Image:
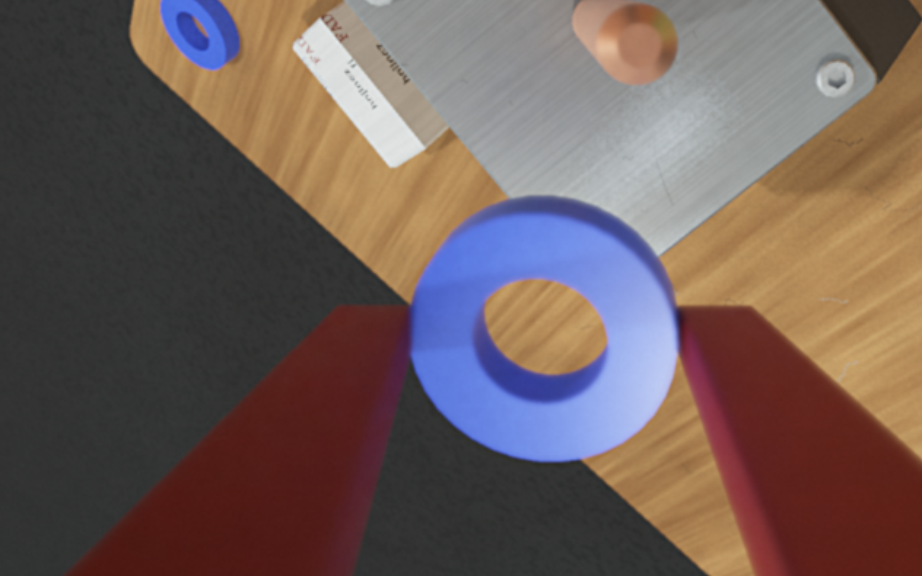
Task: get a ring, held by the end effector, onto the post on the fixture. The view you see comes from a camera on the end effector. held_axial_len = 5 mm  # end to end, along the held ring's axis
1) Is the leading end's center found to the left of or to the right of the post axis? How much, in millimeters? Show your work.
Leading end at [548, 315], post at [639, 45]
Gap along the axis ≈ 4.8 mm
Pushed straight on, it lands at [547, 300]
Its miss has a component of 88.9 px to the left
Scale that way ≈ 10.58 px/mm
Offset = 88.9 / 10.58 = 8.4 mm
Final answer: left, 8.4 mm
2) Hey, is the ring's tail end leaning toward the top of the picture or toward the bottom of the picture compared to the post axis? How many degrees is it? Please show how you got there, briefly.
Leading end at [548, 315]
10 mm back along its center line: [531, 366]
If it were straight, that would be at [550, 352]
The difference has a component of 14.8 px toward the bottom of the picture
At about 11.47 px/mm, that's 14.8 / 11.47 = 1.3 mm
Its tail end leans asin(1.3 / 10) = 7° that way, so its leading end points toward the top of the picture
Final answer: down, 7°
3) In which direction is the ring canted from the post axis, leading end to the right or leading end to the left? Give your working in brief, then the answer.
Leading end at [548, 315]
10 mm back along its center line: [531, 366]
If it were straight, that would be at [550, 352]
The difference has a component of 19.1 px to the left
At about 12.01 px/mm, that's 19.1 / 12.01 = 1.6 mm
Its tail end leans asin(1.6 / 10) = 9° that way, so its leading end points to the right
Final answer: right
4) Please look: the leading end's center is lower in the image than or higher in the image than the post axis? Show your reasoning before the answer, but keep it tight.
Leading end at [548, 315], post at [639, 45]
Gap along the axis ≈ 4.8 mm
Pushed straight on, it lands at [547, 300]
Its miss has a component of 254.8 px toward the bottom of the picture
Scale that way ≈ 10.41 px/mm
Offset = 254.8 / 10.41 = 24.5 mm
Final answer: lower
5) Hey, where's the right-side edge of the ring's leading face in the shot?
[677, 324]
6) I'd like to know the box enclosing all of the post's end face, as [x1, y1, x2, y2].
[617, 23, 661, 67]
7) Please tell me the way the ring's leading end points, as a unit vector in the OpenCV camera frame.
[0.16, -0.29, 0.94]
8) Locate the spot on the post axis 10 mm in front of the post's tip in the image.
[651, 53]
